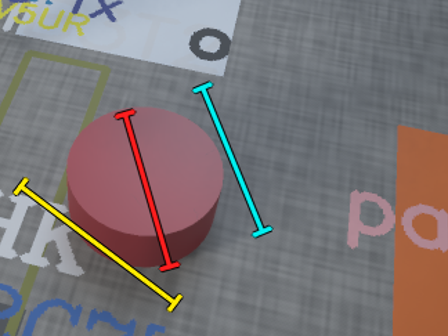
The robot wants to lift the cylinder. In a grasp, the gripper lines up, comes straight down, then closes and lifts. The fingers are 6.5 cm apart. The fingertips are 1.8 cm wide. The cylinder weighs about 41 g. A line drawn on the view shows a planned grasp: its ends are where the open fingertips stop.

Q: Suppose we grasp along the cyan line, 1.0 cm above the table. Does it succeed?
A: No
